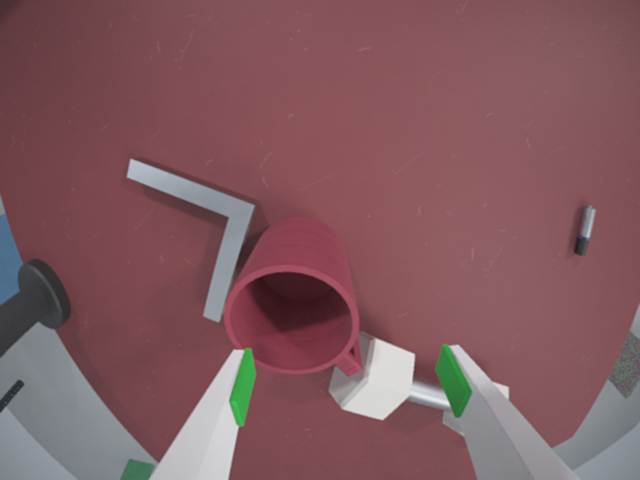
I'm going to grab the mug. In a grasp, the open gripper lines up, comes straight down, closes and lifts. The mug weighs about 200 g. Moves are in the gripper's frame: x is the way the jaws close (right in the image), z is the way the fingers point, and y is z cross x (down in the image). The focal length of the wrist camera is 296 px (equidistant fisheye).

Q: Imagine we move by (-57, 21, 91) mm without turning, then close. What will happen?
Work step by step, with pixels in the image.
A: Open fingertips: (203, 287) and (301, 289)
Their height above the table: 44 mm
Way in: clear.
The fingers overlap it by 42 mm from their tips.
Width at the pads: 3 mm
Once gripped, the pads press on it head-on.
Weight: about 200 g
Center of mass: (302, 289), 39 mm horizontally from the middle of where it's gripped
The pads can hold that.
Answer: It's held firmly, and lifts cleanly.

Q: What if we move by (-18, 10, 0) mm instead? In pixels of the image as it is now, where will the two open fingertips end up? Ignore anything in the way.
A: (213, 376) and (389, 379)

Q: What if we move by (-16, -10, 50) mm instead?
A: (239, 276) and (378, 276)
